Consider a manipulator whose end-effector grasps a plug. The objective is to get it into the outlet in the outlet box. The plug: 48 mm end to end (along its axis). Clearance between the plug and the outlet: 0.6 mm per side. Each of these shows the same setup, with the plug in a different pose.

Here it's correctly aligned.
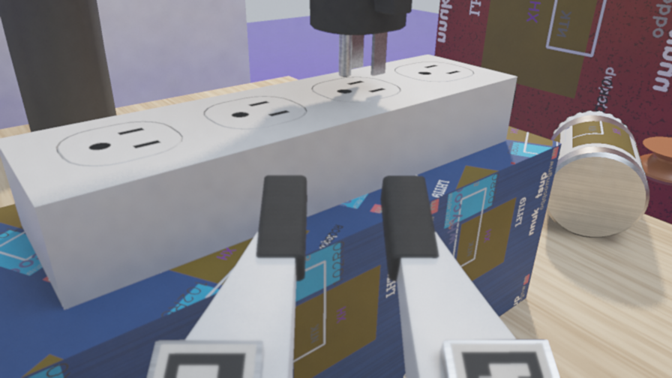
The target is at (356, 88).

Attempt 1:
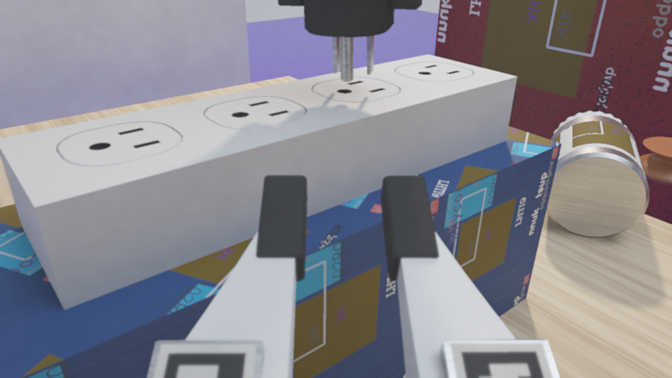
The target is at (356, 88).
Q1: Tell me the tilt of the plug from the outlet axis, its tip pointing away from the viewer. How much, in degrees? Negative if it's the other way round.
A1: 0
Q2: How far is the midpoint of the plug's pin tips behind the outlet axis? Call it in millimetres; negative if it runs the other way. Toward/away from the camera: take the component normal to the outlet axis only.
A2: -7
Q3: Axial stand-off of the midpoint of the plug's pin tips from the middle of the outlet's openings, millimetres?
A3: 7 mm

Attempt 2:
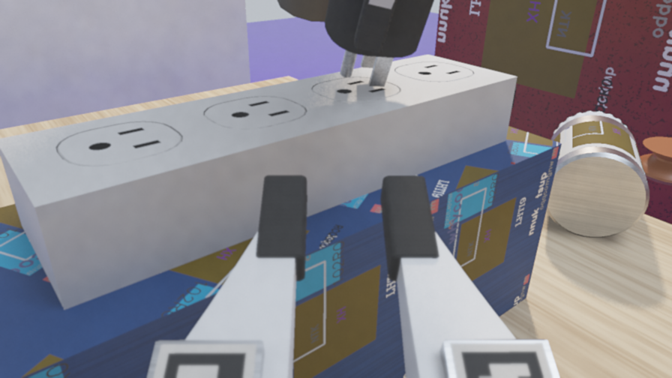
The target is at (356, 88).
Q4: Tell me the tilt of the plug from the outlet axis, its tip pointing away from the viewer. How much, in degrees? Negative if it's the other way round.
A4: +17
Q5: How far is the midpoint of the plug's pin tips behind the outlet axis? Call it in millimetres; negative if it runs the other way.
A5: +6
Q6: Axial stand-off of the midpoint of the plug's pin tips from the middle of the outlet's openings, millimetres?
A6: 4 mm

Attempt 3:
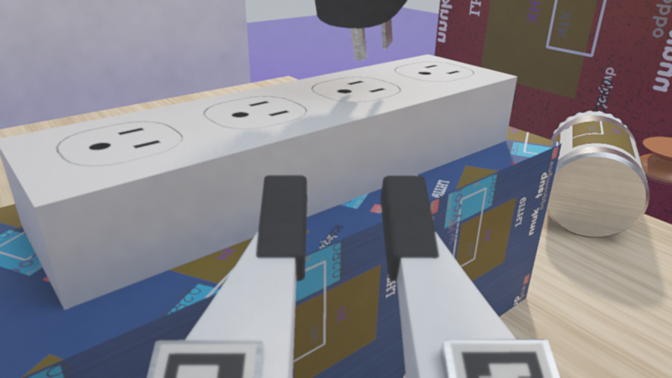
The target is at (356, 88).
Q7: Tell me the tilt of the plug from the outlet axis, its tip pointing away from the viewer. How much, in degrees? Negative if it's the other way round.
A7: +16
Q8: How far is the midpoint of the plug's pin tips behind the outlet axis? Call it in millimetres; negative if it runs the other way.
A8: +4
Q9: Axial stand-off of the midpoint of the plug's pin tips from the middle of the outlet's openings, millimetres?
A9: 14 mm

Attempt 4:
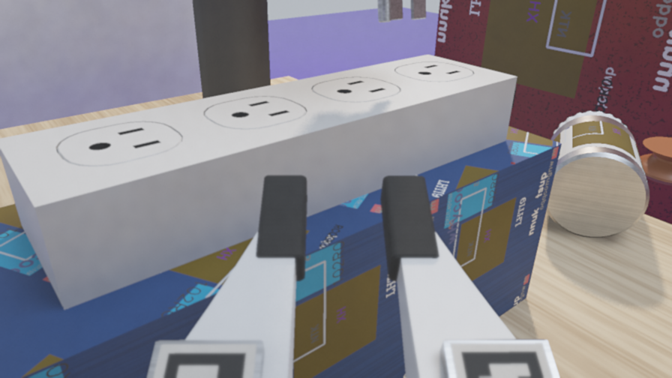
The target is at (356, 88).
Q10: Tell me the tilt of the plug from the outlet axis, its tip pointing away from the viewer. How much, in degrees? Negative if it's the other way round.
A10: -7
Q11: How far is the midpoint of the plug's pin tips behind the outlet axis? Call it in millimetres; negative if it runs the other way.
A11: +7
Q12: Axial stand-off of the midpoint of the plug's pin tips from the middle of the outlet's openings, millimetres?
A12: 24 mm

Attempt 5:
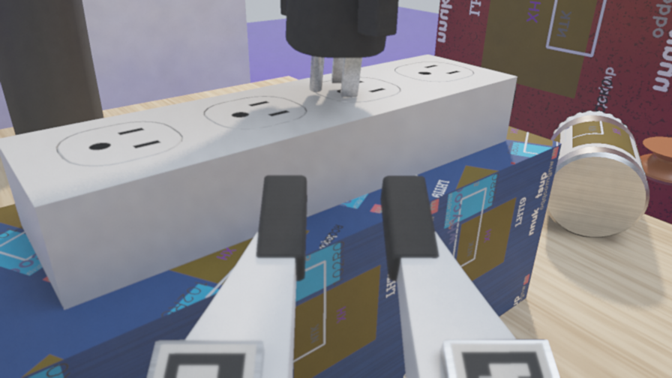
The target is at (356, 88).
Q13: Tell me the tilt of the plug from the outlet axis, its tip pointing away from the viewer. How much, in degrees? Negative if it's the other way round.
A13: +6
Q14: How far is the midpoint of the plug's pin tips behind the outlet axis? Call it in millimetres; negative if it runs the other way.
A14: -7
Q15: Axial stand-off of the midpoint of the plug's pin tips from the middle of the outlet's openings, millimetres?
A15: 1 mm

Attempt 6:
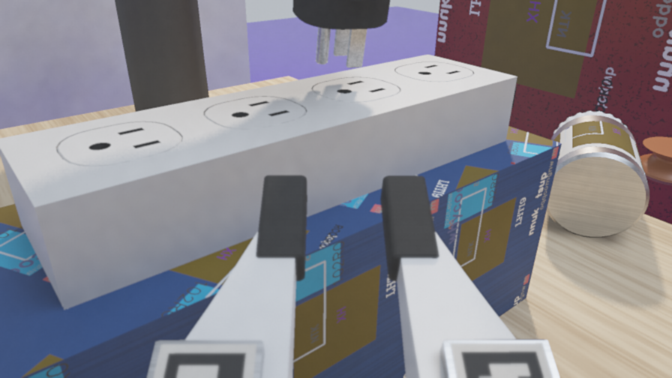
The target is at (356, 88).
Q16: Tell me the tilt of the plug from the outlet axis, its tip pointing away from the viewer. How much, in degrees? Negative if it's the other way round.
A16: +7
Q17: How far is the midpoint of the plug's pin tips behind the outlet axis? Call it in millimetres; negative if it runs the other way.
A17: +8
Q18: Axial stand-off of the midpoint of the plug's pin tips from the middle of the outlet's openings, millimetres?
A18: 8 mm

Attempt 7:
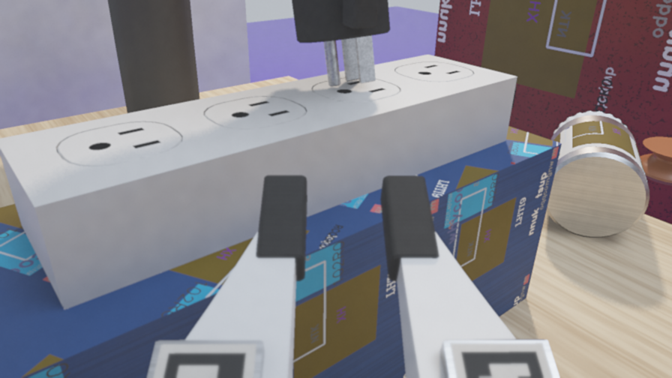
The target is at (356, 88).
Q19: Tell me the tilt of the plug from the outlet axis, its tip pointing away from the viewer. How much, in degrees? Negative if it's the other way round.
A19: -8
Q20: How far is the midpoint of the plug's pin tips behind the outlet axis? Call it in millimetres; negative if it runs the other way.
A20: +3
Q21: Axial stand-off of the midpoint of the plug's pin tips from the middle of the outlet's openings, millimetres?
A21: 1 mm
